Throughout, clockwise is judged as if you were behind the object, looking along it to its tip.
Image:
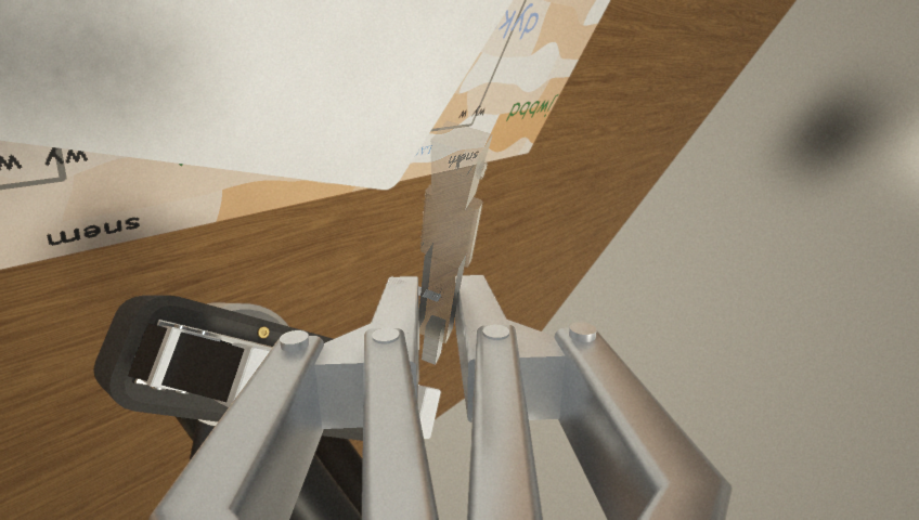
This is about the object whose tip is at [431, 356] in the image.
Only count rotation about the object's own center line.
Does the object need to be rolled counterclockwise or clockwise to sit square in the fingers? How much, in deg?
Counterclockwise, 24 degrees
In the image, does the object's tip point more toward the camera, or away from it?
Away
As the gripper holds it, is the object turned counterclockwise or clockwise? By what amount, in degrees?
Clockwise, 24 degrees
